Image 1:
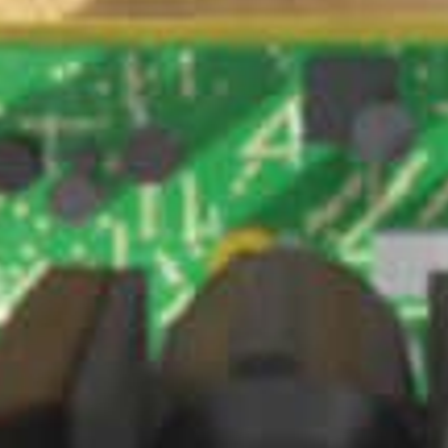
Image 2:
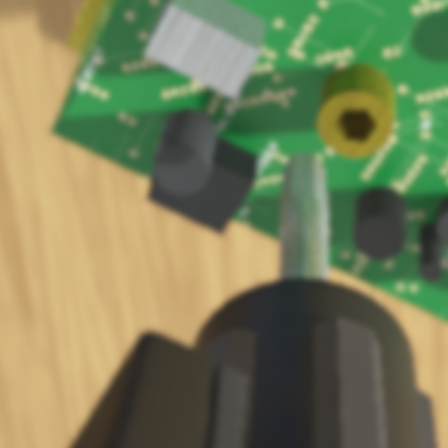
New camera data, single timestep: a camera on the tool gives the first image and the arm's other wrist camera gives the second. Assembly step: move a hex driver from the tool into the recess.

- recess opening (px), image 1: [247, 268]
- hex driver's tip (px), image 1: [288, 251]
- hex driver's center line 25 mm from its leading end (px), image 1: [287, 317]
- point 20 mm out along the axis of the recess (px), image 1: [242, 297]
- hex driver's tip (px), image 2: [303, 169]
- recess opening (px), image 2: [355, 125]
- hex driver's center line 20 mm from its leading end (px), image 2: [303, 264]
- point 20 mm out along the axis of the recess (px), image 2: [350, 226]
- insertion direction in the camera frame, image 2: [0.04, -0.62, 0.78]
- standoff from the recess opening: 9 mm
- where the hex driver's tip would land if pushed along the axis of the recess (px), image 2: [308, 127]
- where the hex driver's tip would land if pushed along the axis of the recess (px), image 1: [288, 240]
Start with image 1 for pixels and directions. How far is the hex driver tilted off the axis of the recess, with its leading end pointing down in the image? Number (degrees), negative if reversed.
-6
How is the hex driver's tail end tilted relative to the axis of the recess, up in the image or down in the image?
down
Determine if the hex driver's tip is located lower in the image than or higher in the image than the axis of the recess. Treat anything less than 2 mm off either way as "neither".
higher
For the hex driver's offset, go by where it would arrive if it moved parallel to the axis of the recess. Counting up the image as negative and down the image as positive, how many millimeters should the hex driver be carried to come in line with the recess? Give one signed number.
+3 mm
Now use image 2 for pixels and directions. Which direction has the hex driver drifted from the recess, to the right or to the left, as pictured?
It has drifted to the left.
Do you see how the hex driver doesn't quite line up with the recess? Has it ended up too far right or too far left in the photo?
It's ended up too far left.
